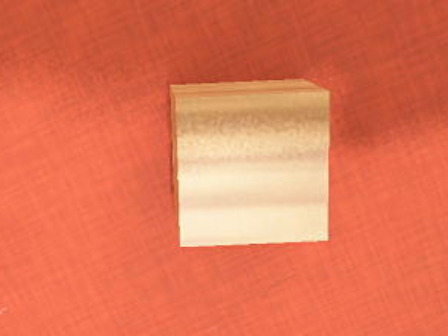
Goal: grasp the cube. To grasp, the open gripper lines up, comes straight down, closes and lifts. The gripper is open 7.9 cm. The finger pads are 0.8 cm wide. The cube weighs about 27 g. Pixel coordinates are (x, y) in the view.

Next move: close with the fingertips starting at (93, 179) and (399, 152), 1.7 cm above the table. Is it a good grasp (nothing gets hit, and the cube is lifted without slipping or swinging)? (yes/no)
yes
